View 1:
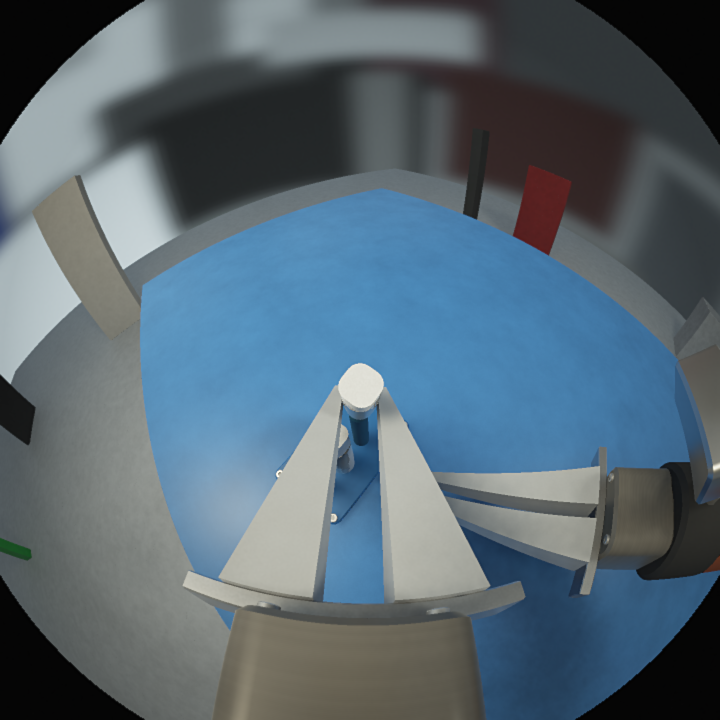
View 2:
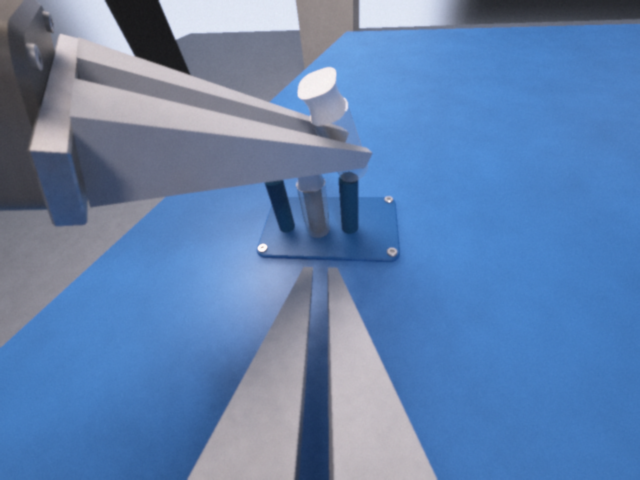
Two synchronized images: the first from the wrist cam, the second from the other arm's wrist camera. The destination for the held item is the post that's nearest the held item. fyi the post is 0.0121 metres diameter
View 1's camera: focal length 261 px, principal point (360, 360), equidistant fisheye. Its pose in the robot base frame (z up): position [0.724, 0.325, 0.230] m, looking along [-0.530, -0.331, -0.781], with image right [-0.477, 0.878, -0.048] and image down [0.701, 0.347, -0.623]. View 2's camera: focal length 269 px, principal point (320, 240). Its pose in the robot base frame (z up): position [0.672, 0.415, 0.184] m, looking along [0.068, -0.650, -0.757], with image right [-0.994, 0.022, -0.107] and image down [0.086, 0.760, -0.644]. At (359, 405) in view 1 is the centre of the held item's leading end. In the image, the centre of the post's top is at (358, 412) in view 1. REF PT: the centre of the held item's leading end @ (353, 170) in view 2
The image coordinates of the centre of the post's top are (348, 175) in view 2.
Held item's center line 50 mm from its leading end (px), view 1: (360, 388)
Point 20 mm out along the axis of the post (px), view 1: (356, 395)
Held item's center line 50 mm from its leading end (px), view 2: (322, 96)
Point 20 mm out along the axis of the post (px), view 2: (347, 145)
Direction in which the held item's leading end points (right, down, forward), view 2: [0.37, 0.42, 0.83]
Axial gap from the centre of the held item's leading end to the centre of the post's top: 3.5 mm
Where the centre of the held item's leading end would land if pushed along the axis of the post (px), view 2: (353, 174)
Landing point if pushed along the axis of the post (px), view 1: (360, 408)

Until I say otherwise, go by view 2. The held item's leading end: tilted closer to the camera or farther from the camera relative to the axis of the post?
Farther

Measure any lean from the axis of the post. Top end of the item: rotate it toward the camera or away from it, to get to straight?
Away

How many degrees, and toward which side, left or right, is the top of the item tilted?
15 degrees, left

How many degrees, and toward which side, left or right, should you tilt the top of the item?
15 degrees, right

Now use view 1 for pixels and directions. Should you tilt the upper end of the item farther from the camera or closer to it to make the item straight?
farther

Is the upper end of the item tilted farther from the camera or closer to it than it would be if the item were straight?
closer

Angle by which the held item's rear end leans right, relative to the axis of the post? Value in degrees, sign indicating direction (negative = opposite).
1
